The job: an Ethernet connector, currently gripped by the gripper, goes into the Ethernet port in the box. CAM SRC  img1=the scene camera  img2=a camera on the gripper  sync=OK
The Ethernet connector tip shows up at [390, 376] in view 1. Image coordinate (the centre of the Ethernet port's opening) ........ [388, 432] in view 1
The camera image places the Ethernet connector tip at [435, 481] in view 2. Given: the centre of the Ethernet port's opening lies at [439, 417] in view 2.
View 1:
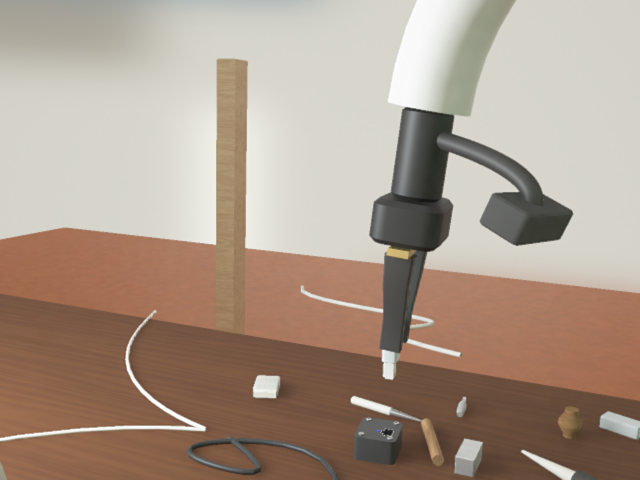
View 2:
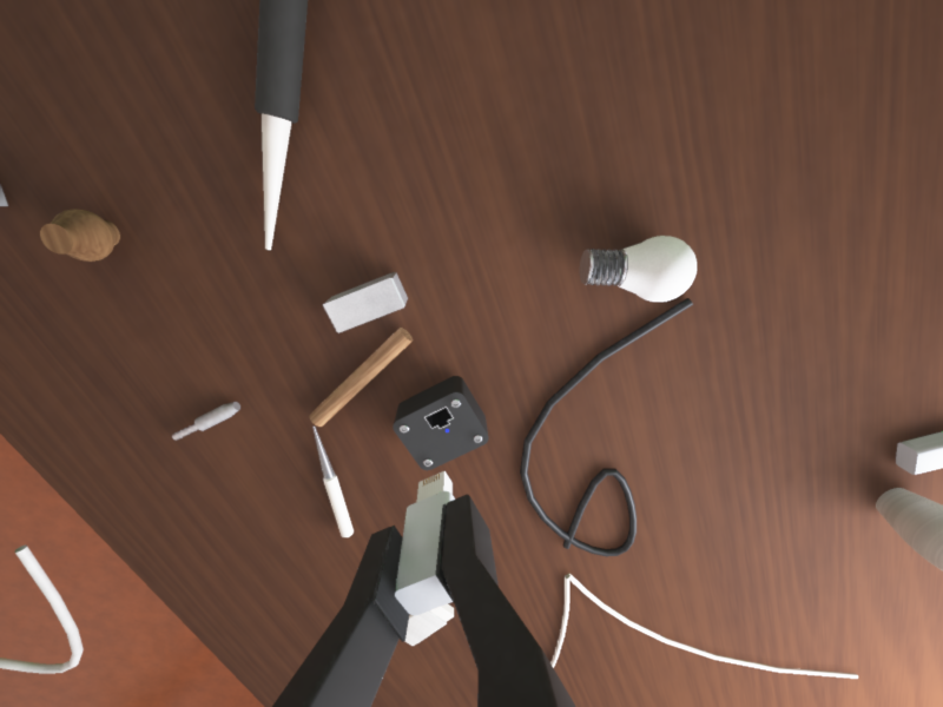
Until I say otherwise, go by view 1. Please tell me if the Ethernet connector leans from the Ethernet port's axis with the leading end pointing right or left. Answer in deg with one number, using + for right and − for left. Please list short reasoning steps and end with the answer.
Leading end at [390, 376]
20 mm back along its center line: [391, 353]
If it were straight, that would be at [391, 353]
The difference has a component of 0.0 px left
At about 1.22 px/mm, that's 0.0 / 1.22 = 0.0 mm
Its tail end leans asin(0.0 / 20) = 0° that way
Answer: 0
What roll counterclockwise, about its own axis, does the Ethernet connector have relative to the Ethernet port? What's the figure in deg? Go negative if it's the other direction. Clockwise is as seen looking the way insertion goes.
-2
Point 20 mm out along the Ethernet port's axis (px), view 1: [389, 410]
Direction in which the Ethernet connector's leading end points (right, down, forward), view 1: [-0.03, 0.98, 0.18]
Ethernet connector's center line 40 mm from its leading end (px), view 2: [430, 566]
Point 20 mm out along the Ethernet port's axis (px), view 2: [437, 439]
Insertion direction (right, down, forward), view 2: [-0.04, -0.37, 0.93]
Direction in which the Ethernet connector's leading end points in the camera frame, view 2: [-0.04, -0.37, 0.93]
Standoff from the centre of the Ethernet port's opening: 49.1 mm
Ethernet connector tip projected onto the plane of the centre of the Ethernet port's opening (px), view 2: [439, 419]
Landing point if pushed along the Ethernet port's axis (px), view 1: [387, 432]
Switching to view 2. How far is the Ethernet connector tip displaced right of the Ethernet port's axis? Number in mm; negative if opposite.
+0.1
